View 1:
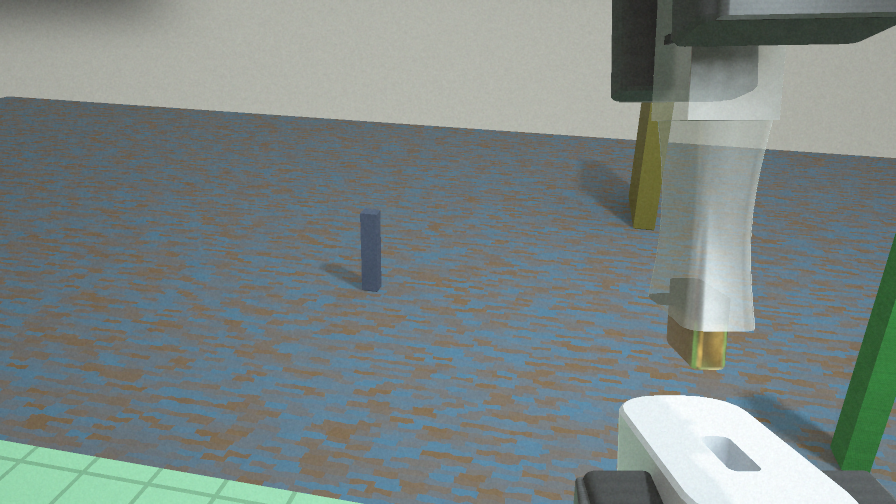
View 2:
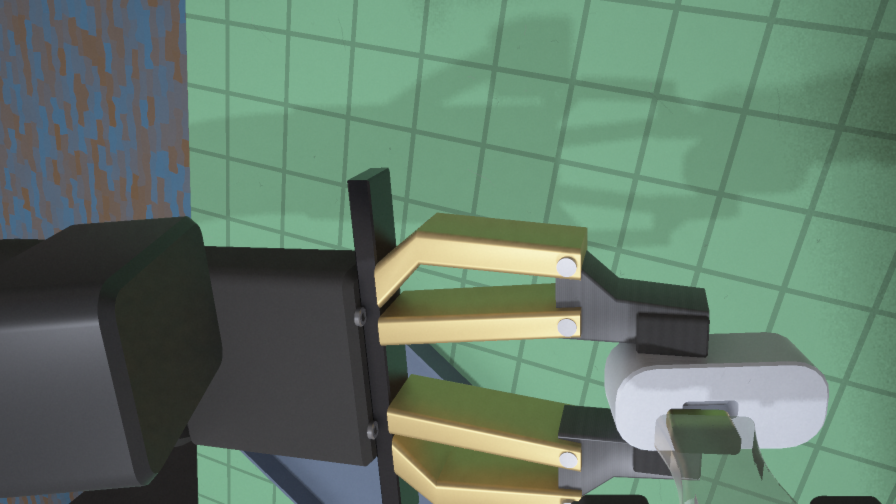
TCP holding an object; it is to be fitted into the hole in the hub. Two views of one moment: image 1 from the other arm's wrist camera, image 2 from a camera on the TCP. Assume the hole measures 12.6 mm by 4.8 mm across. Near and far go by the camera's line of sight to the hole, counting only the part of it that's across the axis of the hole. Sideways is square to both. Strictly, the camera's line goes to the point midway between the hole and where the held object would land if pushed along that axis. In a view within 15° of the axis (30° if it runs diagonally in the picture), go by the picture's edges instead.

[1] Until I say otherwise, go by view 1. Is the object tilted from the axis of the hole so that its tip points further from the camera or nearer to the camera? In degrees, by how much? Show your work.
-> Tip at (693, 354)
30 mm back along its center line: (709, 126)
If it were straight, that would be at (703, 126)
The difference has a component of 0.9 px nearer to the camera
At about 0.5 px/mm, that's 0.9 / 0.5 = 1.8 mm
Its tail end leans asin(1.8 / 30) = 3° that way, so its tip points further from the camera
=> 3° further
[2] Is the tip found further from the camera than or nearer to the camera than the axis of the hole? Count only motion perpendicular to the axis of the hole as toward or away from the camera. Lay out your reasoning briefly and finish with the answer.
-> View 1: tip at (693, 354), hole at (728, 452)
View 2: tip at (696, 417), hole at (710, 410)
Let g be the gap along the axis, d the offset away from view 1's camera, and s the offset to the right in view 1
s ≈ -5.1 mm
In view 1 it looks 11.9 mm out along the axis: 0.93 g + 0.37 d + 0.01 s = 11.9
In view 2 it looks -3.1 mm across the axis (right is positive): 0.63 d - 0.78 s = -3.1
Solving: g = 17.3 mm, d = -11.2 mm
=> nearer
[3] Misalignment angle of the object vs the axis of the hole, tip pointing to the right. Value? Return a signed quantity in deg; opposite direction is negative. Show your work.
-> Tip at (693, 354)
30 mm back along its center line: (709, 126)
If it were straight, that would be at (703, 126)
The difference has a component of 6.4 px to the right
At about 8.43 px/mm, that's 6.4 / 8.43 = 0.8 mm
Its tail end leans asin(0.8 / 30) = 2° that way, so its tip points to the left
=> -2
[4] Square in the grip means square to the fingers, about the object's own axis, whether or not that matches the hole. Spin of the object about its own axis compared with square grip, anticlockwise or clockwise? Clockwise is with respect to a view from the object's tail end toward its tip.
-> anticlockwise
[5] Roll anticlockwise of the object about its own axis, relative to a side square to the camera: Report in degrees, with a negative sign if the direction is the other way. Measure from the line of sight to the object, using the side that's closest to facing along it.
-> +20
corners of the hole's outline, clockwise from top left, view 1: (697, 436), (727, 436), (764, 471), (730, 471)
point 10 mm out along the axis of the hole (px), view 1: (732, 387)
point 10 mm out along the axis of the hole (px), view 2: (724, 435)
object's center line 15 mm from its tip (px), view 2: (715, 463)
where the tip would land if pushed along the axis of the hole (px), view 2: (673, 375)
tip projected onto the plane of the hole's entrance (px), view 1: (688, 478)
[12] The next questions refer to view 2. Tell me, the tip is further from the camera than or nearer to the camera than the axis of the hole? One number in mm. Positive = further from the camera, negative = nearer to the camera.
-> -12.0
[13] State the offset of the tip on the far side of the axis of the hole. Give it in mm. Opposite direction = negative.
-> -12.0
